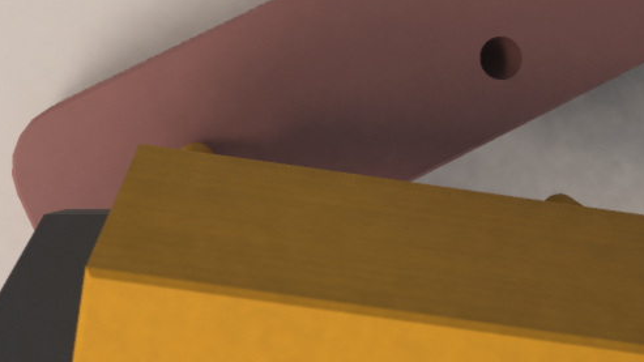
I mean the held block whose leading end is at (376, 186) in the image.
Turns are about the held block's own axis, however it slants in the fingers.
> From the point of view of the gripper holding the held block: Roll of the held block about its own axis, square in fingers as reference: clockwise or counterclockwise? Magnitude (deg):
8° clockwise

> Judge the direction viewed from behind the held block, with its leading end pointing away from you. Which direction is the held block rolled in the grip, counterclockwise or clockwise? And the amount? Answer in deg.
8° clockwise

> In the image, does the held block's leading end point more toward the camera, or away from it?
away
